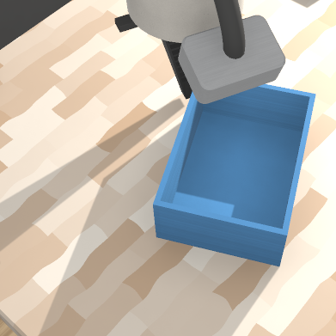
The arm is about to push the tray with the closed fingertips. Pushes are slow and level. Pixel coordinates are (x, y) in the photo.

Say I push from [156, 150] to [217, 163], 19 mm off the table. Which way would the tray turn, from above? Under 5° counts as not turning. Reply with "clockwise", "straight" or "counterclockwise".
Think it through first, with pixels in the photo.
In the photo, it goes mostly right.
The center of mass is at [237, 168].
The push's line passes through the center of mass.
Pushing right, through the center of mass, slides it with almost no turn.
Answer: straight
